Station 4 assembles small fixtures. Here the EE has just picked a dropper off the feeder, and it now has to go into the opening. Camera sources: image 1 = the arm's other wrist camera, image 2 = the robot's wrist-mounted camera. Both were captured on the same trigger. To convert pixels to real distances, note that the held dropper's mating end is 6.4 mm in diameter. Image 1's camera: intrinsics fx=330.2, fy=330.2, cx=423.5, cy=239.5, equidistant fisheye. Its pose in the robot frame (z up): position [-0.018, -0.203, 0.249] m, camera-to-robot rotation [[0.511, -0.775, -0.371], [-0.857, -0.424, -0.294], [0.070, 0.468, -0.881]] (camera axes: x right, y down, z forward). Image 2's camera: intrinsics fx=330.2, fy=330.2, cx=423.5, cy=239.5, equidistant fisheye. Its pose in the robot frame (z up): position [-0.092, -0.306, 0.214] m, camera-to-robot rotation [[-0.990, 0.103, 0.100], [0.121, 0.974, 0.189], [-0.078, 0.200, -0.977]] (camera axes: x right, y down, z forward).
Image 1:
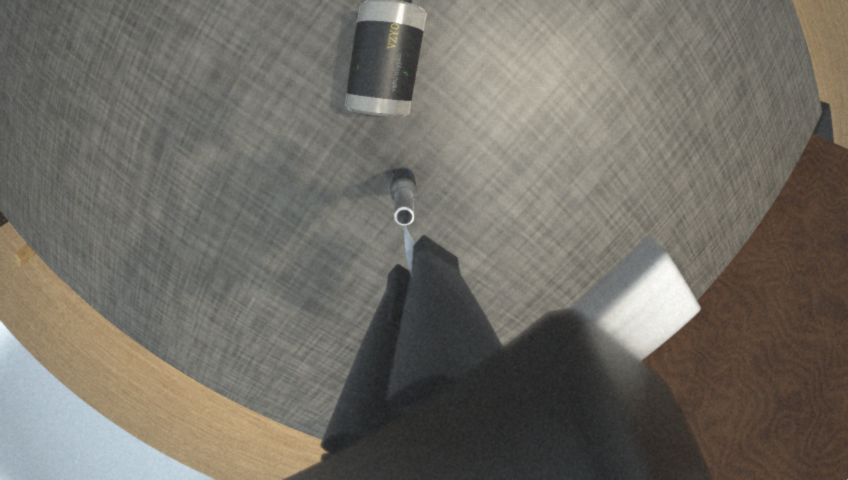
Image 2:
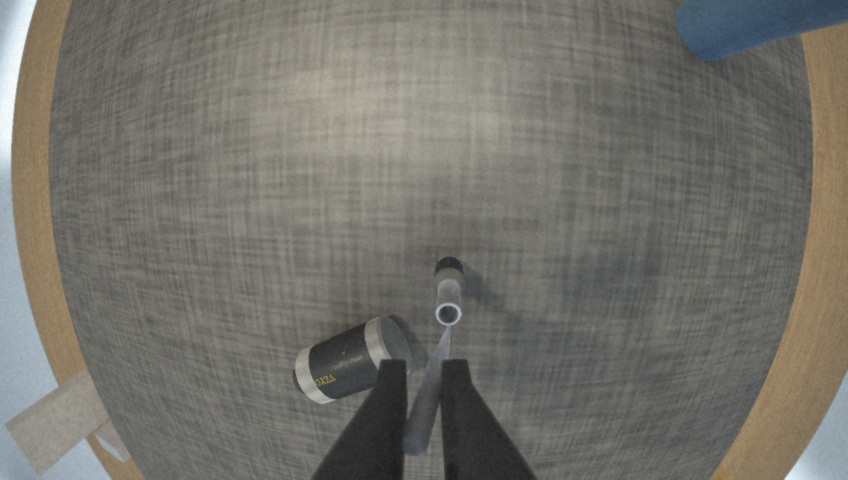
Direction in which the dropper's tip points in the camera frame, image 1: [-0.17, -0.41, 0.90]
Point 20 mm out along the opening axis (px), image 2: [447, 334]
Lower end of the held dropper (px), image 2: [449, 325]
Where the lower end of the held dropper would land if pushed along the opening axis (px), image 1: [404, 217]
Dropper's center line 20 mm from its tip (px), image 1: [409, 242]
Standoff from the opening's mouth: 12.2 mm
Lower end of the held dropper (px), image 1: [404, 227]
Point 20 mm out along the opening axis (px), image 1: [405, 232]
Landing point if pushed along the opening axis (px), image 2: [449, 314]
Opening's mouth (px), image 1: [404, 216]

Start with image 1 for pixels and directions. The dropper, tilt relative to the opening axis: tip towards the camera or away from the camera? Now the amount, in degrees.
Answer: 3 degrees away
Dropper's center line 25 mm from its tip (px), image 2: [441, 353]
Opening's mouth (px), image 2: [448, 314]

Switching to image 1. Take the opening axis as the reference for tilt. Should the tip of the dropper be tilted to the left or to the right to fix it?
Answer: The tip should be tilted to the right.

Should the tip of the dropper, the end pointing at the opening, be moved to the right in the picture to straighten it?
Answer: Yes
